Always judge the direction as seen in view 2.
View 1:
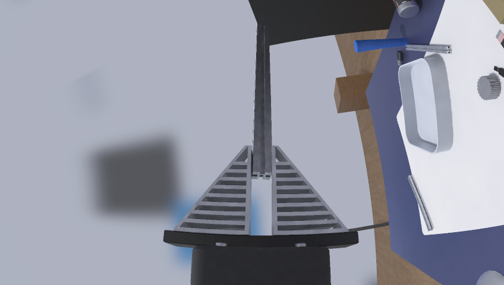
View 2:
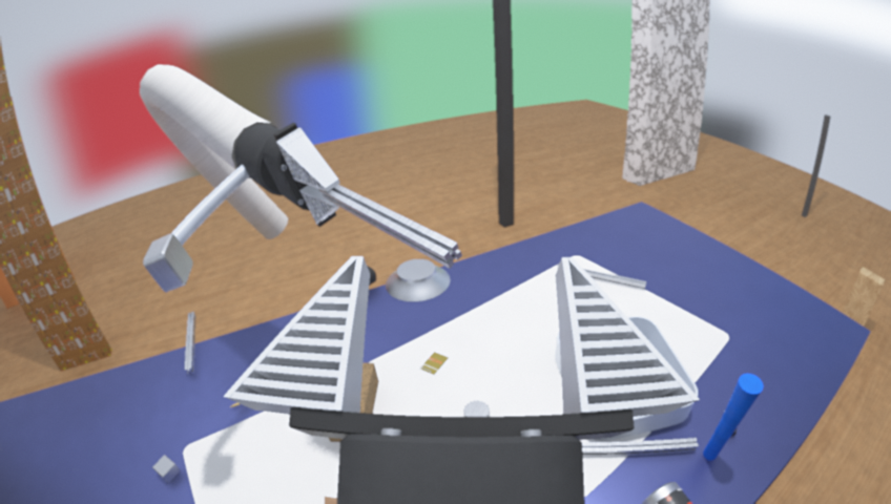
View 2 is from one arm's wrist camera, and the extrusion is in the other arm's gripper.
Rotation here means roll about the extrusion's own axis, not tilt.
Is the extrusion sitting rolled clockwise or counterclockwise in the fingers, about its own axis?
counterclockwise
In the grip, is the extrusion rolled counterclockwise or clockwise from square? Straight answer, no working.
counterclockwise
